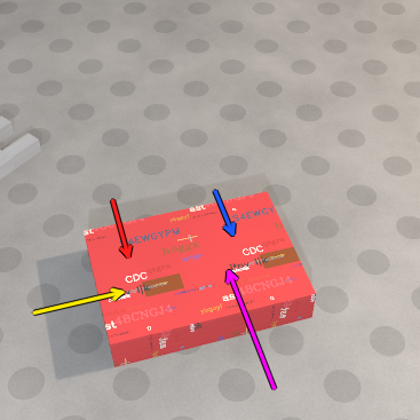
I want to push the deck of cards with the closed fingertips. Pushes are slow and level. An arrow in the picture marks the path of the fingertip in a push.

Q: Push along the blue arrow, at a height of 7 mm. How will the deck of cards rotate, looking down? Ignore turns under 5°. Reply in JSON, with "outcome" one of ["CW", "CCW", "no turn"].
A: {"outcome": "CW"}

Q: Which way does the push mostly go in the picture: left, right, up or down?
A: down
